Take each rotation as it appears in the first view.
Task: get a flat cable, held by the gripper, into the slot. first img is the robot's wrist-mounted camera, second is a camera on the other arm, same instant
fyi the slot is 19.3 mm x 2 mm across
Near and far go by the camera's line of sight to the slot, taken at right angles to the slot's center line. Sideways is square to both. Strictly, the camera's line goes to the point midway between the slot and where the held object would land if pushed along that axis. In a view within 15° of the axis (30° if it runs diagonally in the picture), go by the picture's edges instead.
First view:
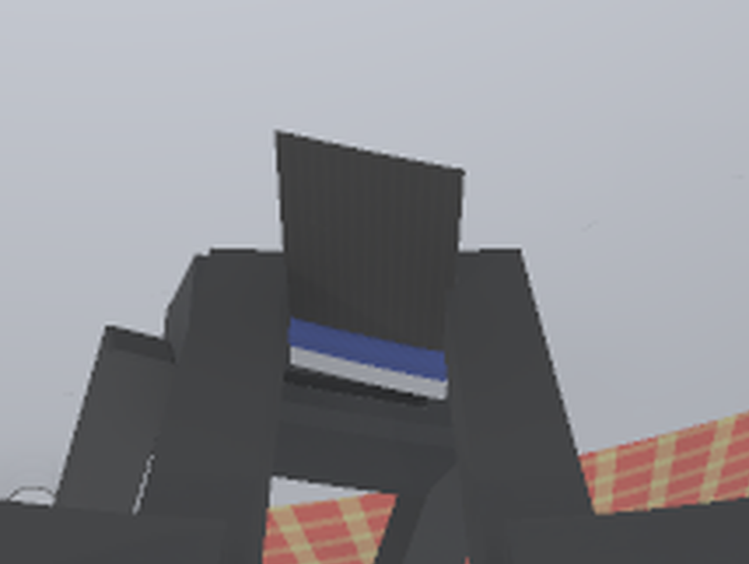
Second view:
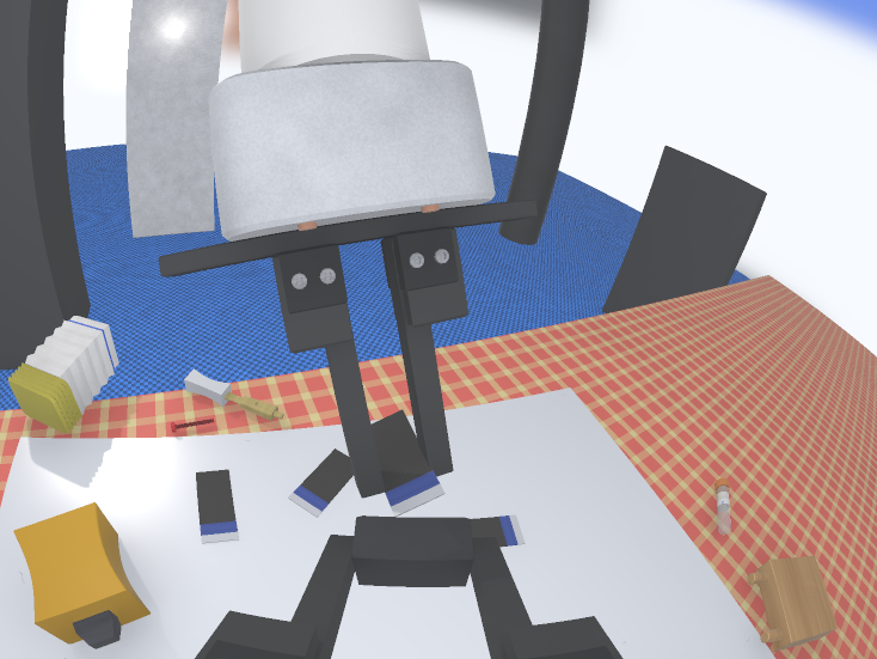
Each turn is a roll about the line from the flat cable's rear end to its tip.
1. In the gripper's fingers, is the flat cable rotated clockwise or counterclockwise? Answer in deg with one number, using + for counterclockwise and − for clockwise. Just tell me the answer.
-16
